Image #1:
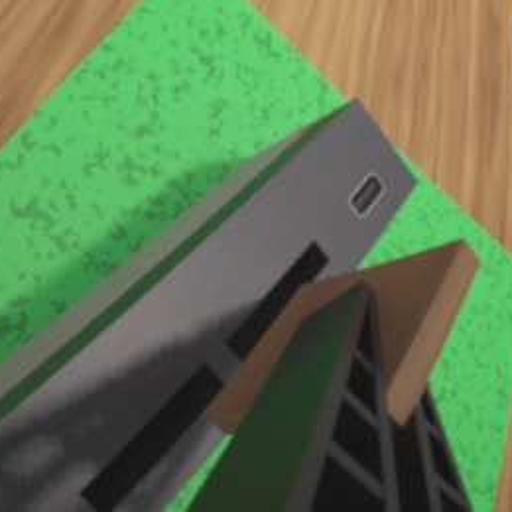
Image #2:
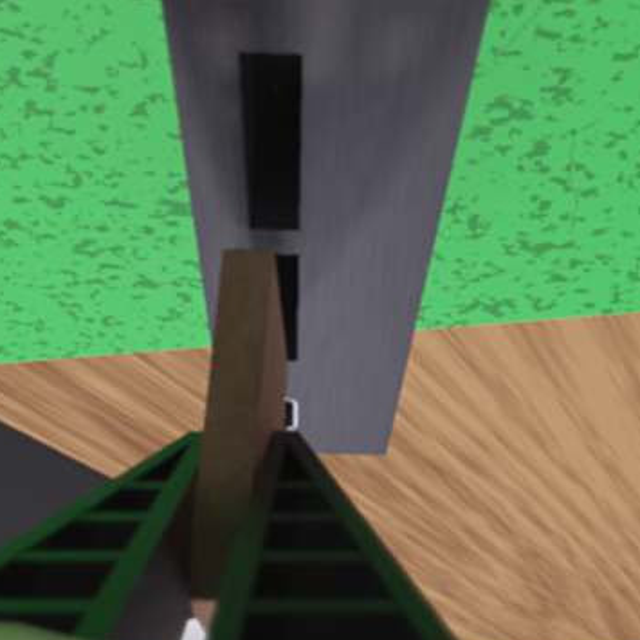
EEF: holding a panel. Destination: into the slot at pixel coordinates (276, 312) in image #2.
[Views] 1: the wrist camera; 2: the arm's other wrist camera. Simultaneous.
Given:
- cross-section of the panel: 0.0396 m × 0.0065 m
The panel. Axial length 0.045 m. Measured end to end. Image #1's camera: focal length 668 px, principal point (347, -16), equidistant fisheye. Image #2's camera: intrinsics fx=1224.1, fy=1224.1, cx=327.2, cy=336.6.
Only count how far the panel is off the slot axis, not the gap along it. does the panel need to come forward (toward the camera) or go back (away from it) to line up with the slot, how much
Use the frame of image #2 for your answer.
back, 21 mm

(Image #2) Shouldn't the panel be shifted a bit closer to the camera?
No

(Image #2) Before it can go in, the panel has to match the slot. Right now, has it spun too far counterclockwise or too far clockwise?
counterclockwise

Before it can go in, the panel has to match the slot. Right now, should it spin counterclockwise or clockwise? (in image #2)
clockwise

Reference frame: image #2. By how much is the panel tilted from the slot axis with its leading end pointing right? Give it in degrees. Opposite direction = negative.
2

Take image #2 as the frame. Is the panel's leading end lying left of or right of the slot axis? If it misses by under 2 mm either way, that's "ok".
Left

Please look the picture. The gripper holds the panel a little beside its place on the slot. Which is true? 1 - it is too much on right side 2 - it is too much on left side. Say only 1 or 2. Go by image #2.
2
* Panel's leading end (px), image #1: (265, 355)
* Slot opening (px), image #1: (281, 298)
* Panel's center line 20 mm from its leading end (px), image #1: (333, 345)
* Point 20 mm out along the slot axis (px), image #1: (338, 280)
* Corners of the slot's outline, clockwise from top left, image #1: (313, 239), (330, 260), (244, 365), (223, 341)
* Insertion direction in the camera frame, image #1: [-0.68, 0.50, 0.53]
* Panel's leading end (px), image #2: (259, 315)
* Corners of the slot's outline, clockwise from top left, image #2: (250, 252), (299, 254), (297, 361), (256, 360)
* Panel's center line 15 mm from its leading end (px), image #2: (249, 414)
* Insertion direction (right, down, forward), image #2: [0.02, -0.91, 0.40]
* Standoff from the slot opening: 10 mm
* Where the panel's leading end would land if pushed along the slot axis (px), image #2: (262, 251)
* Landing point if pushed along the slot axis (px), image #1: (237, 360)
